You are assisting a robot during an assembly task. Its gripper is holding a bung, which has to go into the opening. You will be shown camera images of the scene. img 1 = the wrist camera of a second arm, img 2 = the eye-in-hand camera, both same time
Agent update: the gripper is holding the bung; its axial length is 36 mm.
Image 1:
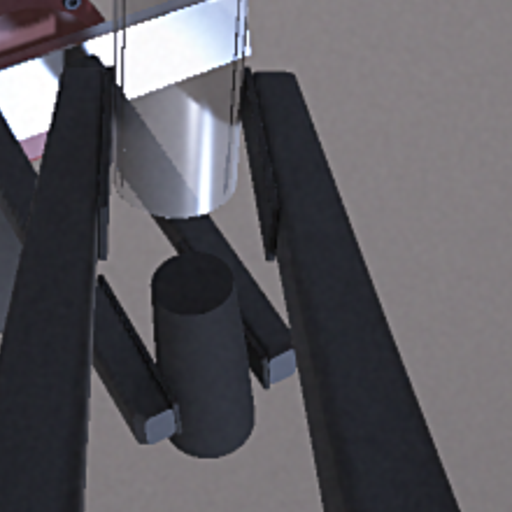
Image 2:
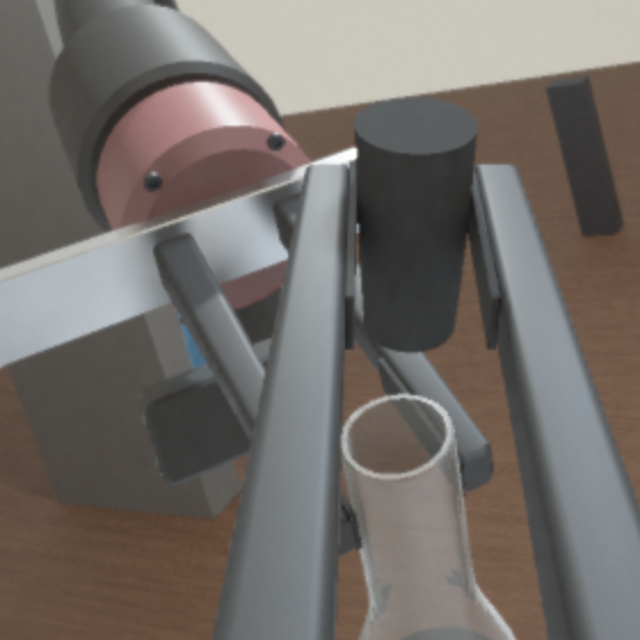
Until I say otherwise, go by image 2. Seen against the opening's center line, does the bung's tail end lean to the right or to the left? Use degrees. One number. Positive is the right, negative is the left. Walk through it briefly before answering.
Tip at [409, 321]
30 mm back along its center line: [415, 157]
If it were straight, that would be at [385, 158]
The difference has a component of 29.5 px to the right
At about 6.83 px/mm, that's 29.5 / 6.83 = 4.3 mm
Its tail end leans asin(4.3 / 30) = 8° that way, so its tip points to the left
So: 8
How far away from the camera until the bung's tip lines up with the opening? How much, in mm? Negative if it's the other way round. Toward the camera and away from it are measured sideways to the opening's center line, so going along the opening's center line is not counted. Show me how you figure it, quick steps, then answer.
Image 2: tip at [409, 321], opening at [396, 434]
Image 1: tip at [192, 282], opening at [174, 178]
Let g be the gap along the axis, d the offset away from image 2's camera, and s the offset to the right in image 2
s ≈ 5.0 mm
In image 2 it looks 16.2 mm out along the axis: 0.71 g + 0.7 d - 0.01 s = 16.2
In image 1 it looks 3.8 mm across the axis (right is positive): 0.39 d + 0.92 s = 3.8
Solving: g = 24.9 mm, d = -2.1 mm
So: 2.1
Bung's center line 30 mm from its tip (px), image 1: [206, 396]
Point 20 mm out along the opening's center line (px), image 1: [170, 275]
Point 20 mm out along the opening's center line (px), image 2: [381, 342]
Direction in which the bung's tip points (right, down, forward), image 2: [-0.02, 0.91, 0.42]
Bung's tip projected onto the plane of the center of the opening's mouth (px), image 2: [426, 438]
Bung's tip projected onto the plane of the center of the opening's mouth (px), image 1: [197, 165]
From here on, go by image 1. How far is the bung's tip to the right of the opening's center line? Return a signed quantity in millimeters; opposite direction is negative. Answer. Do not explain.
3.7
